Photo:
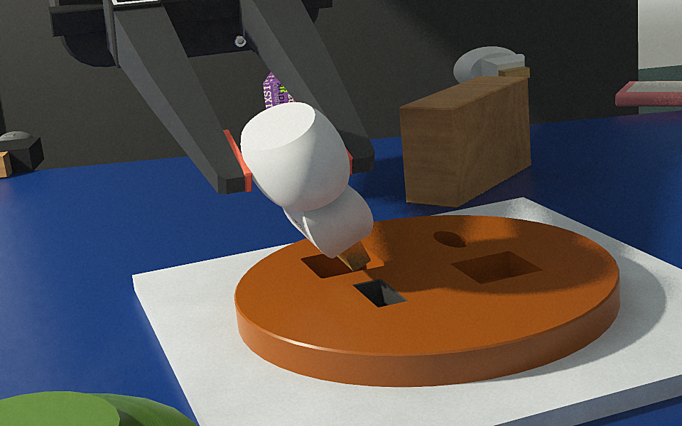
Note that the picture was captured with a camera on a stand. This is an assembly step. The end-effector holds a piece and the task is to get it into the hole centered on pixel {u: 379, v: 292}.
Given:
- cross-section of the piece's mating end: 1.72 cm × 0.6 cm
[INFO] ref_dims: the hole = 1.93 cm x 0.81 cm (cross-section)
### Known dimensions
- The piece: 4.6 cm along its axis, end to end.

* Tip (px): (352, 257)
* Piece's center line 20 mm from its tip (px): (320, 202)
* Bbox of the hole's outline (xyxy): [353, 279, 406, 306]
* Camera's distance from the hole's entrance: 28.2 cm
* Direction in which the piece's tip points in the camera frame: [0.44, 0.79, 0.41]
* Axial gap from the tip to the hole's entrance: 6 mm
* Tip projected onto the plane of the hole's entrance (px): (354, 276)

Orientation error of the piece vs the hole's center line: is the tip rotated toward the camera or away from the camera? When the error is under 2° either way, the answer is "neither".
Away

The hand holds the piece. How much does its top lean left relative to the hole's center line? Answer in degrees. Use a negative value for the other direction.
21.3

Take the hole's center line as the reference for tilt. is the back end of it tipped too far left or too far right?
left

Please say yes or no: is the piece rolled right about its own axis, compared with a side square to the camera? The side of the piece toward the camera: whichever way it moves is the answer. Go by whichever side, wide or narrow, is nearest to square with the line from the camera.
Yes

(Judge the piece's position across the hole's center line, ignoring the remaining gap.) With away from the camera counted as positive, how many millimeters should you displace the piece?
-15 mm

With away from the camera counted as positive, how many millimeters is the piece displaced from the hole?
15 mm
